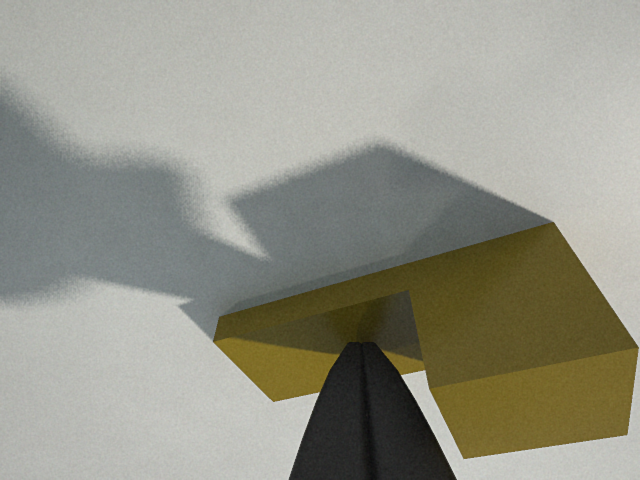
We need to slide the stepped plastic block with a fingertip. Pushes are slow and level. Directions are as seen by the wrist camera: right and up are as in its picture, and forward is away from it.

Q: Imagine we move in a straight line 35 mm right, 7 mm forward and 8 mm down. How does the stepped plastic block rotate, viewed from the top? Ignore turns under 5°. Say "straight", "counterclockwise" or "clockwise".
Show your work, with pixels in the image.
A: The push goes from [360, 353] to [462, 372].
In the image, it goes mostly right.
The center of mass is at [449, 342]. Projected to the push's height, it's at [447, 335].
The push's line passes below the center of mass.
Pushing right, below the center of mass, turns it counterclockwise.
Answer: counterclockwise
